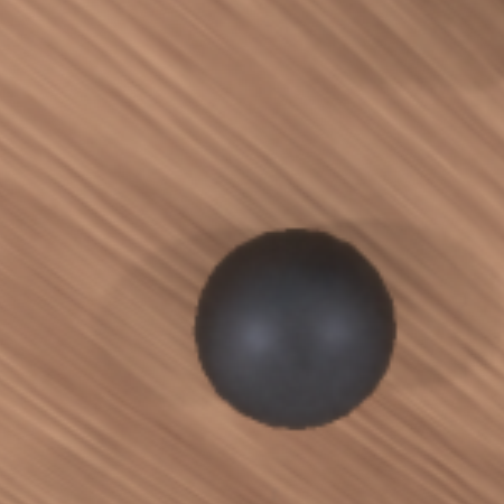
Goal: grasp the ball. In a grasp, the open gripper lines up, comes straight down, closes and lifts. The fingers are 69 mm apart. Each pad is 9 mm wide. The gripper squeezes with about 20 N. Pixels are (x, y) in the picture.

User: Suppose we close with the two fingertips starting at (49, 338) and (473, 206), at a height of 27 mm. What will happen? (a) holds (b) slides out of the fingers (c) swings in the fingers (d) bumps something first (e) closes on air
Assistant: b
